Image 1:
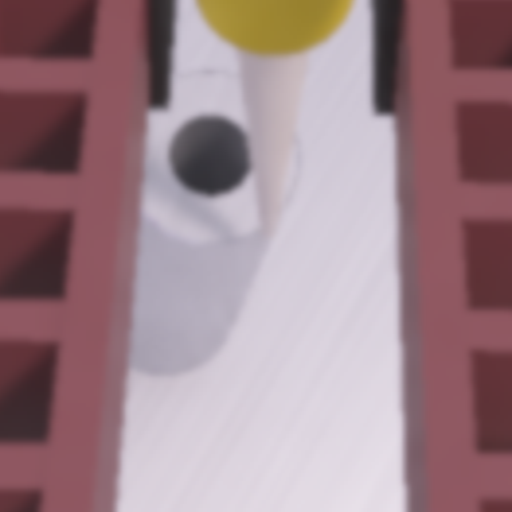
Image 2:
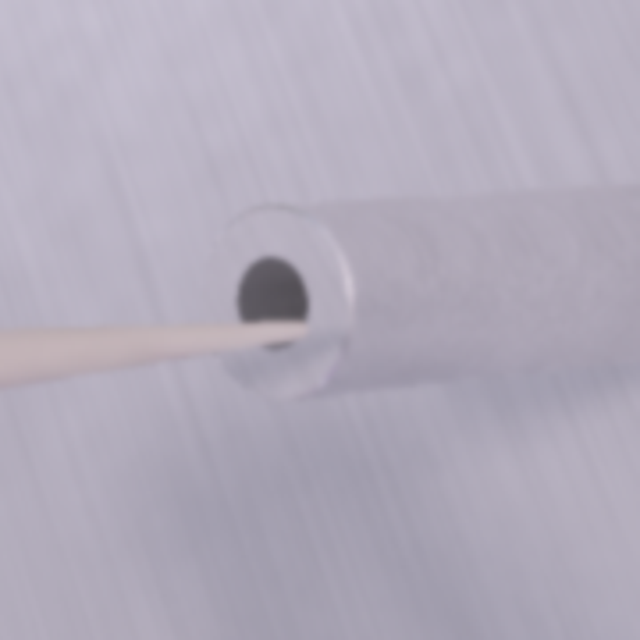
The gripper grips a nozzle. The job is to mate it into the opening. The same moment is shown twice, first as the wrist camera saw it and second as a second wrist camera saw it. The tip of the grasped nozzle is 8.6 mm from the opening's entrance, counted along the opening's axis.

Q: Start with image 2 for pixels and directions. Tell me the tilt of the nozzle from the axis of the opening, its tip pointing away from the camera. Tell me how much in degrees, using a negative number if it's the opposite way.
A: -10
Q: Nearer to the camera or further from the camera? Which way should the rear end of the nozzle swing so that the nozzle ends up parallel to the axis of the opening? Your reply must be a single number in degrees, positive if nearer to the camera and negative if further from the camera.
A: 10
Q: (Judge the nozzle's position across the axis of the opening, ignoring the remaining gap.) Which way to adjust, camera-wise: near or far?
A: Far.
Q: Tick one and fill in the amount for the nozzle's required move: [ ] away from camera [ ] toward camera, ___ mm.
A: Away from camera, 12 mm
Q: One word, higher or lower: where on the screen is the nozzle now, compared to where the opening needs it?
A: lower
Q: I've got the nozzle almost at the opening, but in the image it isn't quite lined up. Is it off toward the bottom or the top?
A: bottom
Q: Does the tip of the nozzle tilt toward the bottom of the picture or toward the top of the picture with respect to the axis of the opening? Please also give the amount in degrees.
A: 0°
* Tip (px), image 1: (268, 231)
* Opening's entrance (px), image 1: (211, 155)
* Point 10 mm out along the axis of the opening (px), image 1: (220, 126)
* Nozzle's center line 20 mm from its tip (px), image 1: (270, 149)
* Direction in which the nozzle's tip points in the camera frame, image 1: [-0.03, 0.59, 0.81]
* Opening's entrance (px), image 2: (272, 303)
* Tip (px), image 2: (302, 330)
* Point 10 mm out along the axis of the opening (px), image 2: (196, 309)
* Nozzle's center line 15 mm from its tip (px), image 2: (162, 343)
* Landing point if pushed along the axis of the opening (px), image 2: (368, 323)
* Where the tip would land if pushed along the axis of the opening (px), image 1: (258, 253)
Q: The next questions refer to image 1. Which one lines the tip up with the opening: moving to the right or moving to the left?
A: Left
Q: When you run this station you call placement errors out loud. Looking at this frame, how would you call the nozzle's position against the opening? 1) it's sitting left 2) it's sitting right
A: 2
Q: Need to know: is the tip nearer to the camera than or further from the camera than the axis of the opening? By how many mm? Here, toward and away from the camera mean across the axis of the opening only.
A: 8 mm nearer
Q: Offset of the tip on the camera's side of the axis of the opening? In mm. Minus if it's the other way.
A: 8
